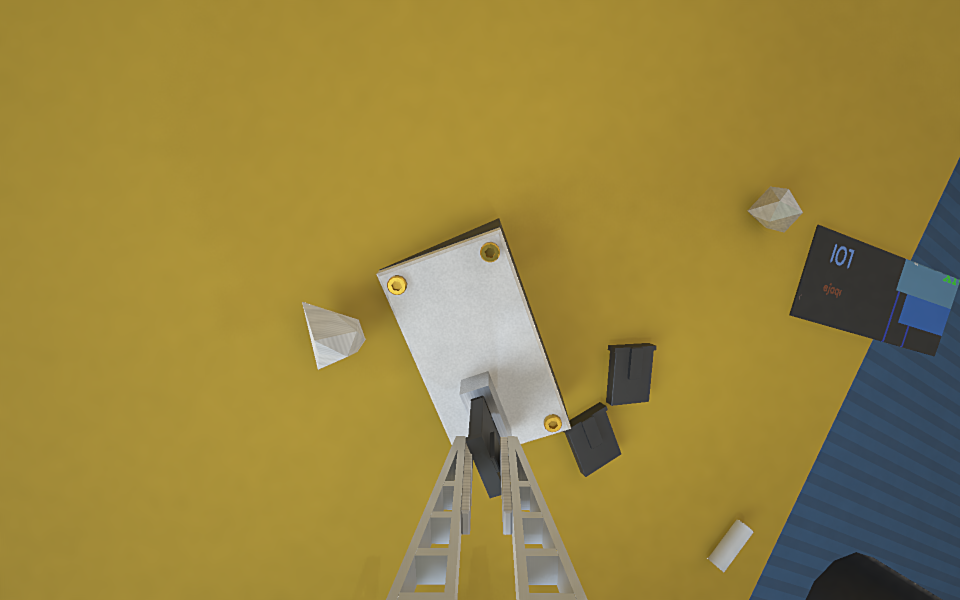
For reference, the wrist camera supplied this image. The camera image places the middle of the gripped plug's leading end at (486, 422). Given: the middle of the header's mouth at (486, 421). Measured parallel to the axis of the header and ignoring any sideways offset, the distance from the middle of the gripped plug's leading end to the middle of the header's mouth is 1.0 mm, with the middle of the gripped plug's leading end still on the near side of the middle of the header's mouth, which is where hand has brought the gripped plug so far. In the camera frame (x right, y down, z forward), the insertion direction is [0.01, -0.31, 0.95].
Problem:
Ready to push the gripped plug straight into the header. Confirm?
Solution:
Yes. It's lined up and straight, so guide it straight in.
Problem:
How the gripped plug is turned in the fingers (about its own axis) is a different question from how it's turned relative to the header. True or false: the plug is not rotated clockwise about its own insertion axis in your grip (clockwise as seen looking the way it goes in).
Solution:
True
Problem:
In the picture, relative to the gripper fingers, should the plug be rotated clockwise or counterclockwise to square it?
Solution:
It should be rotated clockwise.
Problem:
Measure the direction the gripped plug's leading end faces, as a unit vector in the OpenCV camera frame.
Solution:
[0.02, -0.30, 0.95]
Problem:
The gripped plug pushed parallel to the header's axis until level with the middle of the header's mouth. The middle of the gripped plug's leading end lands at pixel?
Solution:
(486, 421)
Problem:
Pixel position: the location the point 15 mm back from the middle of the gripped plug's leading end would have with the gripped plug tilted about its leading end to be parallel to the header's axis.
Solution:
(486, 448)
